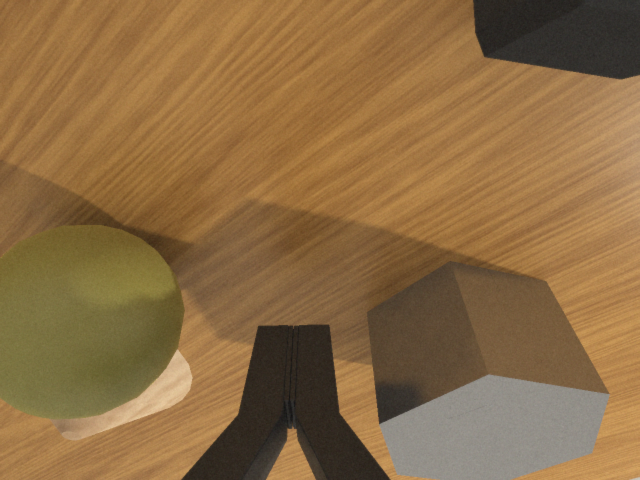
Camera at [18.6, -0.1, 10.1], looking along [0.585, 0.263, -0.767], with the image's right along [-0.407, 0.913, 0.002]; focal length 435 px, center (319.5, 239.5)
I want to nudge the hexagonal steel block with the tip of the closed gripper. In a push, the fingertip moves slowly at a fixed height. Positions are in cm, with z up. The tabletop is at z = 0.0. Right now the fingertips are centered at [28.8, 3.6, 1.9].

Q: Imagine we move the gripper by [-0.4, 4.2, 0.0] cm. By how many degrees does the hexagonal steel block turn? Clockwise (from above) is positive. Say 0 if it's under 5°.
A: 0

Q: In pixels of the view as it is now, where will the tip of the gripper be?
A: [419, 365]

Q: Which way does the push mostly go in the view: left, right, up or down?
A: right
